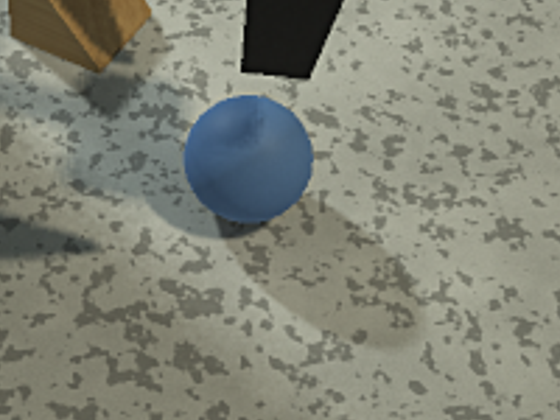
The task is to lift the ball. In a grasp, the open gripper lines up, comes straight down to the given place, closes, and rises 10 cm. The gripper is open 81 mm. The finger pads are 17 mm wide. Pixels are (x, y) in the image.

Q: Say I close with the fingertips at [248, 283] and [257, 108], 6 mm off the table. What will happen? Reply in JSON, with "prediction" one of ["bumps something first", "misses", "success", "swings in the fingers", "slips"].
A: {"prediction": "success"}
